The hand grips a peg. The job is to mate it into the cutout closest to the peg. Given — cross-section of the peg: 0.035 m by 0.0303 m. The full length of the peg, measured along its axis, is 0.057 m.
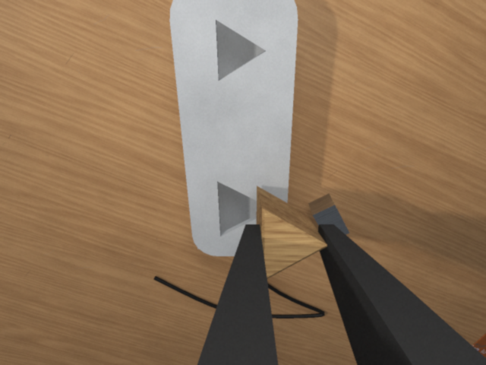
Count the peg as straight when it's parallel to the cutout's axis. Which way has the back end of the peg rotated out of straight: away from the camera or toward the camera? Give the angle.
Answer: Toward the camera, 17°
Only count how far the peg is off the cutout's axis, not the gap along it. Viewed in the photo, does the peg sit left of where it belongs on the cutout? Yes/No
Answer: No
